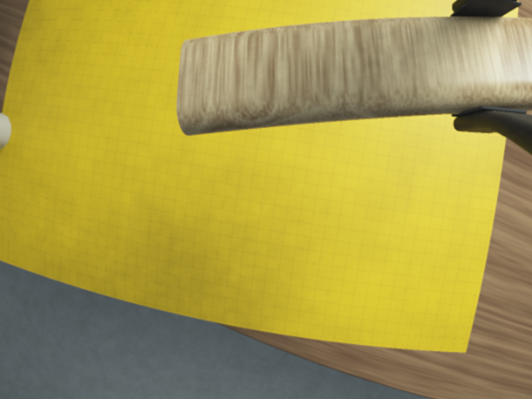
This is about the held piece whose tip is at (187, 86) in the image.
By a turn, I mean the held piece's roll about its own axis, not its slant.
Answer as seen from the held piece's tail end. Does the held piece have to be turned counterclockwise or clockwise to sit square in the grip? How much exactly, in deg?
12 degrees counterclockwise

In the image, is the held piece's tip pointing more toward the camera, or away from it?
Away

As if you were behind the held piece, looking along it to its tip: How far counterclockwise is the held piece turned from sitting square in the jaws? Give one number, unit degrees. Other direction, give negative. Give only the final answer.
-12

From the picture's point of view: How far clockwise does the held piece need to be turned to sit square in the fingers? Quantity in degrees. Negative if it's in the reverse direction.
-12

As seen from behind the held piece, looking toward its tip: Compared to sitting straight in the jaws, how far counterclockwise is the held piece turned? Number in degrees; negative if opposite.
-12
